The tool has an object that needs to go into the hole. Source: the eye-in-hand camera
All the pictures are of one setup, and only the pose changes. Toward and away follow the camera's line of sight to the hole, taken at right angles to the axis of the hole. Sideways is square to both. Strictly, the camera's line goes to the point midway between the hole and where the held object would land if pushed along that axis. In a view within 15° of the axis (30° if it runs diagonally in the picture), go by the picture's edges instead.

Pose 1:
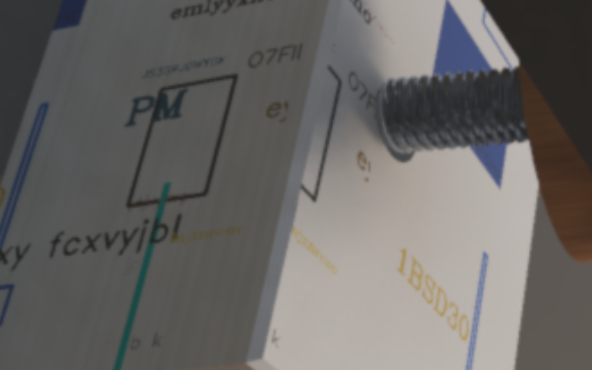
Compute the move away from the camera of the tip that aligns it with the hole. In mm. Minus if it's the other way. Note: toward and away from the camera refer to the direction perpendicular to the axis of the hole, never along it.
+1.8
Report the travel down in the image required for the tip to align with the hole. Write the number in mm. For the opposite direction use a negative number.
+0.7
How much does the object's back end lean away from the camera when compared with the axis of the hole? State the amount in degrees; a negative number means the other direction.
+6
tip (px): [393, 116]

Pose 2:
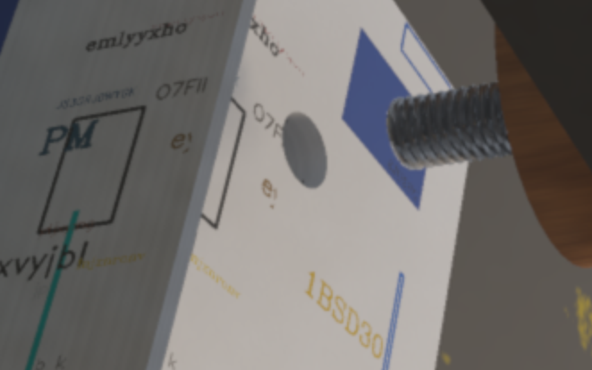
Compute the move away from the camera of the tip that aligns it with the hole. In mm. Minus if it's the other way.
0.0
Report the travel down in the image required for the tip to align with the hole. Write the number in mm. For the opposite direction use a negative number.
0.0
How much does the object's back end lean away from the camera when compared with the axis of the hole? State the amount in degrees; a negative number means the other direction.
0
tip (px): [404, 134]

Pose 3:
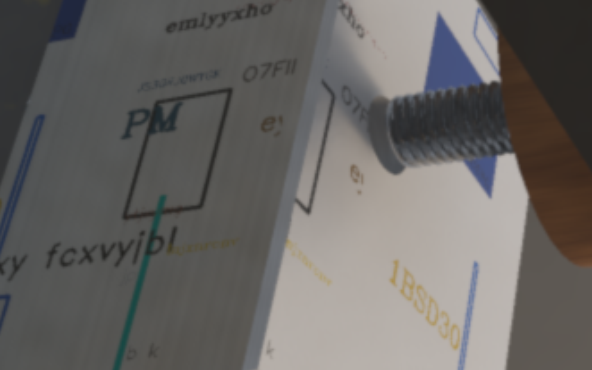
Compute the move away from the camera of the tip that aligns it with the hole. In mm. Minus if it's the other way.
+0.1
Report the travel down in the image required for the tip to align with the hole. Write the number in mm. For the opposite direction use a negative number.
+0.1
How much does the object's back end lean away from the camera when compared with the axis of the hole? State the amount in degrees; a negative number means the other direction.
0
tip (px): [402, 132]

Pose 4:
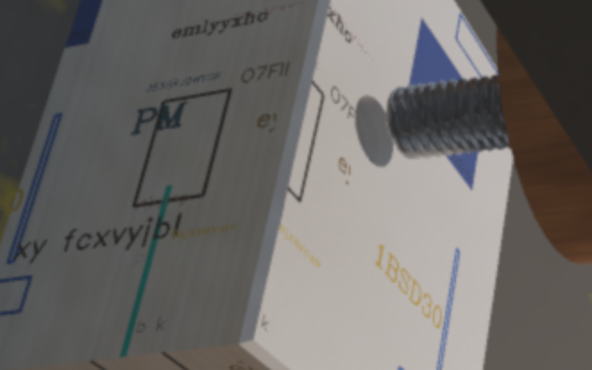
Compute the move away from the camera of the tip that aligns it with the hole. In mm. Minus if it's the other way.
+11.7
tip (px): [403, 123]

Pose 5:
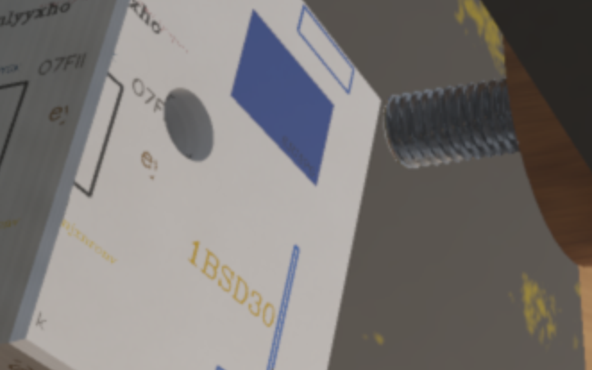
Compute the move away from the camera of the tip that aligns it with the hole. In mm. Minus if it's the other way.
+5.0
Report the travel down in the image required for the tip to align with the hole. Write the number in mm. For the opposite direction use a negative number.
-4.6
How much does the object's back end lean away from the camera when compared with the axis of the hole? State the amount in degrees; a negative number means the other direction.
+3
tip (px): [399, 132]
